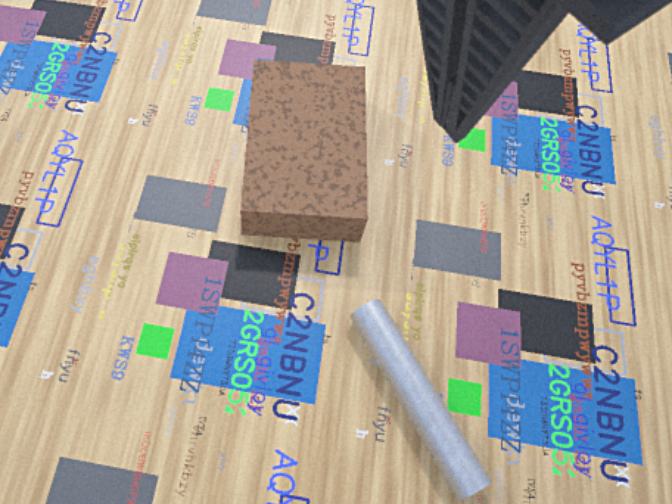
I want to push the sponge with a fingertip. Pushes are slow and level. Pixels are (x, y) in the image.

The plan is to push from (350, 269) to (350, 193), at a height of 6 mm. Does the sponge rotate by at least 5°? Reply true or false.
true
